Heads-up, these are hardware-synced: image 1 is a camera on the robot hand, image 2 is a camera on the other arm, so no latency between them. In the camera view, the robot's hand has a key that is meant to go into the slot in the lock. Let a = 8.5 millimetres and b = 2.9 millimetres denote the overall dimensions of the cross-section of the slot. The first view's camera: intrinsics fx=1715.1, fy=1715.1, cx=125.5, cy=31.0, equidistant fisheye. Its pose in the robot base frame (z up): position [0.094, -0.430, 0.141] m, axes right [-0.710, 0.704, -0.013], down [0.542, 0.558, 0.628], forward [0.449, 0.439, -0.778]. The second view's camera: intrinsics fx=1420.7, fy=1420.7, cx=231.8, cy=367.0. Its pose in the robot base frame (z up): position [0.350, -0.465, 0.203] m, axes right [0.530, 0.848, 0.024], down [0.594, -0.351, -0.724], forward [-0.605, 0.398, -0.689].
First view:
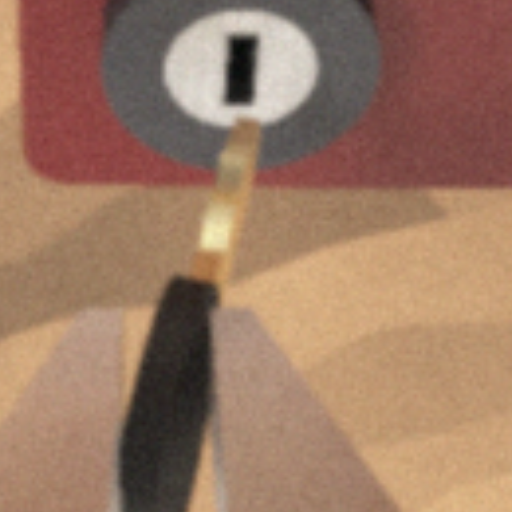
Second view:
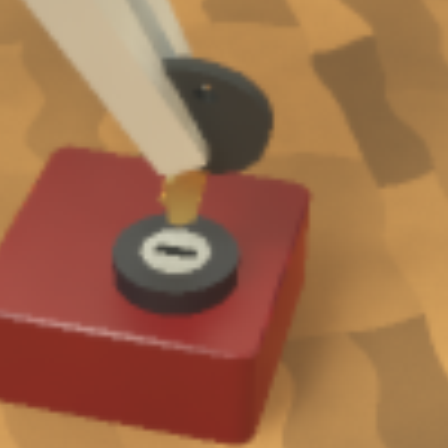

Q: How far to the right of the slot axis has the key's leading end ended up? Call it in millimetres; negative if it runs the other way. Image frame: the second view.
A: -0.2
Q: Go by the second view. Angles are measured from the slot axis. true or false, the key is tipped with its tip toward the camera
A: false
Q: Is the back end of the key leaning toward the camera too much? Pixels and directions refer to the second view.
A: Yes
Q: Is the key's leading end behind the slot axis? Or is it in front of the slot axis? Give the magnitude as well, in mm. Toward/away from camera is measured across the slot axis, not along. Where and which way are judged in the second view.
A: Behind, 0.4 mm
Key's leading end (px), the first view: (247,124)
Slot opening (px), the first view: (241,70)
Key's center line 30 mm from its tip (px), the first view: (169,431)
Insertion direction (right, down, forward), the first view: [0.01, -0.63, 0.78]
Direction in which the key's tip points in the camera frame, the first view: [0.24, -0.76, 0.60]
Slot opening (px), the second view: (175,251)
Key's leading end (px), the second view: (174,220)
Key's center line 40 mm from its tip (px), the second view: (209,84)
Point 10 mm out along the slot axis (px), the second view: (175,211)
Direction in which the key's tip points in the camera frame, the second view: [-0.18, 0.50, 0.85]
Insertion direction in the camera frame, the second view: [-0.02, 0.72, 0.69]
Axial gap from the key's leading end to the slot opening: 7.6 mm
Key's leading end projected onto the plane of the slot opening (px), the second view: (174,250)
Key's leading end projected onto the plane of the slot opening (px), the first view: (244,68)
